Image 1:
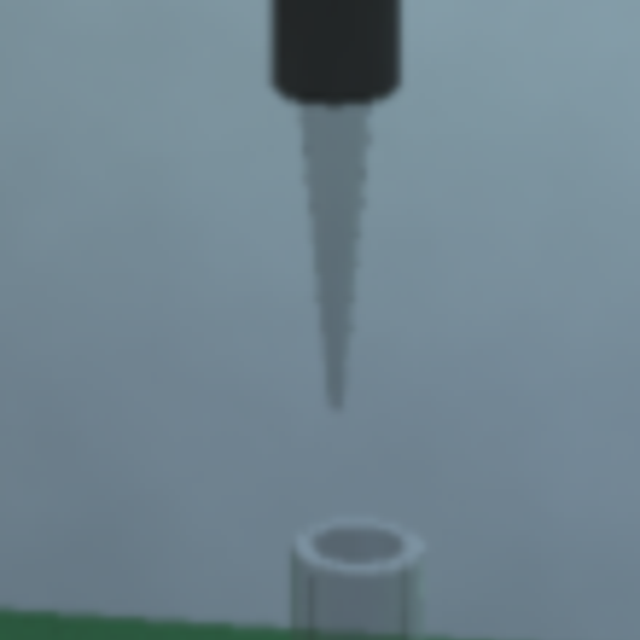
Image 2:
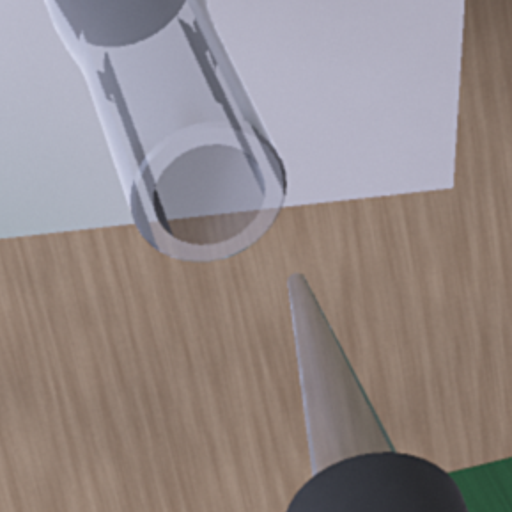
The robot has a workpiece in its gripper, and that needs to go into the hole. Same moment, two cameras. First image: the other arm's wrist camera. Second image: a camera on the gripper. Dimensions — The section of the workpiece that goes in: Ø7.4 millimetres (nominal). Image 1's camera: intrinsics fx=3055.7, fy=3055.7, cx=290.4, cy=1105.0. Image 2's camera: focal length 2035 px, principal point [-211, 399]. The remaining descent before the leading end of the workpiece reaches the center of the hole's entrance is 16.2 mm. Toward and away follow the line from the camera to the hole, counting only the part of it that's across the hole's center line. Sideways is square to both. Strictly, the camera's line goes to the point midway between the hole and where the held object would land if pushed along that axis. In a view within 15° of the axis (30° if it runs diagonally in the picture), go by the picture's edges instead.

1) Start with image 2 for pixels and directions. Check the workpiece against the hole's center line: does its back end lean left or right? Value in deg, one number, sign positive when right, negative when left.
-3.9

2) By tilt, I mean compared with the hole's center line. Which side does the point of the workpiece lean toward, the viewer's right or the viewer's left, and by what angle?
The viewer's right, 3.9°

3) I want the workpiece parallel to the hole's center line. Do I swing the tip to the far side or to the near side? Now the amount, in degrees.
1.8° to the far side

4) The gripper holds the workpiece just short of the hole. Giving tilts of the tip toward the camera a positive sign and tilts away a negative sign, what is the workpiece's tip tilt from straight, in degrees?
+1.8°

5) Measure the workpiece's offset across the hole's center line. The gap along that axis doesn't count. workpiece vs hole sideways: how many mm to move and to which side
3.9 mm, left

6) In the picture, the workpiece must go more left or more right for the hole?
More left

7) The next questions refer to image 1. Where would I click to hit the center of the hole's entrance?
[358, 544]

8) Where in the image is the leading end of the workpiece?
[336, 409]

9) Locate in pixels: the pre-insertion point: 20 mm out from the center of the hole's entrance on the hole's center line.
[361, 362]

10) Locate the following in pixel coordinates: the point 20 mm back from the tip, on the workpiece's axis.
[335, 211]

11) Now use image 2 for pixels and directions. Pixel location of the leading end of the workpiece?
[296, 280]

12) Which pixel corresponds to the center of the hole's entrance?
[209, 195]

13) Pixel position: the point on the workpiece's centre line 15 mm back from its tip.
[329, 383]

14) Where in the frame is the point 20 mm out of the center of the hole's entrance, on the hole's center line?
[254, 304]

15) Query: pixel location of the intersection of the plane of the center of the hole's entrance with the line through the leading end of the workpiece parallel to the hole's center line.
[256, 193]

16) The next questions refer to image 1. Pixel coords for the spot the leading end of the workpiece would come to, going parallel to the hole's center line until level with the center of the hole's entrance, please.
[333, 557]

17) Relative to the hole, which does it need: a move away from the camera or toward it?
away

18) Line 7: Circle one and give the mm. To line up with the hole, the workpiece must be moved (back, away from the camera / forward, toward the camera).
Back, away from the camera, 3.4 mm

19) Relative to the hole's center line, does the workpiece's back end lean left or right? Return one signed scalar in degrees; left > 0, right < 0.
+1.0
